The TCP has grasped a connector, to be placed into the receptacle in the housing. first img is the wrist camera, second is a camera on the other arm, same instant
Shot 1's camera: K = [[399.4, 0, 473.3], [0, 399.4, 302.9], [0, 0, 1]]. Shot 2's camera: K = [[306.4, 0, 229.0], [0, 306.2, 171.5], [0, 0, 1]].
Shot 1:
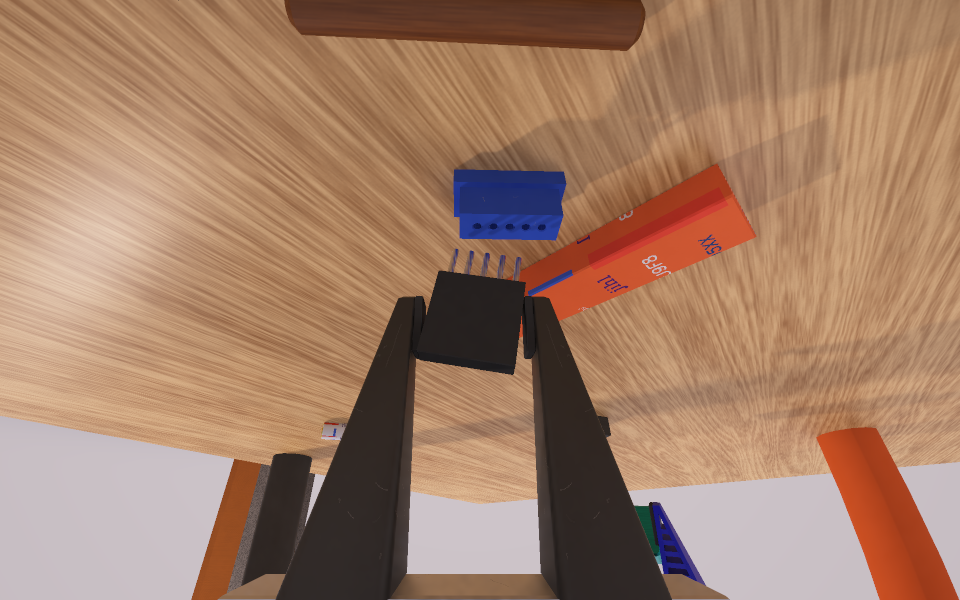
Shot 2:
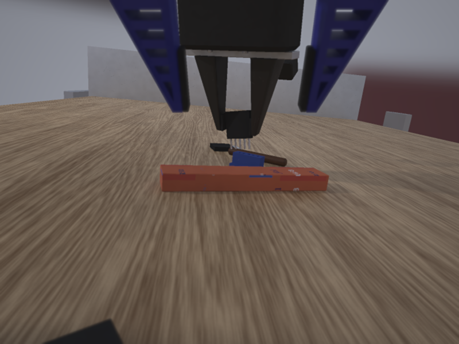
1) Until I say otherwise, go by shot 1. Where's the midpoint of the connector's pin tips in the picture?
(487, 254)

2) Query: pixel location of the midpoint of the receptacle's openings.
(509, 227)

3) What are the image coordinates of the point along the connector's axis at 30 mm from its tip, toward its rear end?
(470, 336)

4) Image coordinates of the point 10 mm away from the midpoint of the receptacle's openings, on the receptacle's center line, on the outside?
(511, 252)

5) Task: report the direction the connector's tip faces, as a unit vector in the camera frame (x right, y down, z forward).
[0.17, -0.83, 0.54]

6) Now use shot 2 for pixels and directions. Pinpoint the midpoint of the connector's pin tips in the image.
(240, 149)

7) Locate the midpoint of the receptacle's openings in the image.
(248, 154)

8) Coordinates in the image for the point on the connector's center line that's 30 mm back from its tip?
(238, 119)

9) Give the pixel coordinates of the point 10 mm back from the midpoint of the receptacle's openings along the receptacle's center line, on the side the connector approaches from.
(249, 144)

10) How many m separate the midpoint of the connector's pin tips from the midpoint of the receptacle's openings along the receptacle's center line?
0.0052 m

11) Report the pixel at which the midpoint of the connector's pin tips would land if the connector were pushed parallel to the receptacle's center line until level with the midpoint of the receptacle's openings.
(239, 154)

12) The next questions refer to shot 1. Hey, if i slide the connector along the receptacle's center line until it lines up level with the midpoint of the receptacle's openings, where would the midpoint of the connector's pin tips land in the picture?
(486, 242)

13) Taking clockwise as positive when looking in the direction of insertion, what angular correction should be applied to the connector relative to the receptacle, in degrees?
2°

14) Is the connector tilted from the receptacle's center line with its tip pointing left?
No

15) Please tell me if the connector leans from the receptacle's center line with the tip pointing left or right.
Right

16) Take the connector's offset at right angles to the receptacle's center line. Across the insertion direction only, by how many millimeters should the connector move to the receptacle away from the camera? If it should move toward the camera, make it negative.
-6.3 mm

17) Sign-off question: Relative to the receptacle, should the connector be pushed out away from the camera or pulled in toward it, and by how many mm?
In toward the camera, 6.3 mm

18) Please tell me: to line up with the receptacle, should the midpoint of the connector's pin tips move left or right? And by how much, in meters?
Right, 0.0075 m

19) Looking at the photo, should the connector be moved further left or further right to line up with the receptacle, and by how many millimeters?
Further right, 7.5 mm

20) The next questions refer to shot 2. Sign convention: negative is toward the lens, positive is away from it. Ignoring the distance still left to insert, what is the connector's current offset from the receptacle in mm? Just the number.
-3.5

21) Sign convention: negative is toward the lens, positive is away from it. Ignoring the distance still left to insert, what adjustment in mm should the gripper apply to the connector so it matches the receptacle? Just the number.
3.5
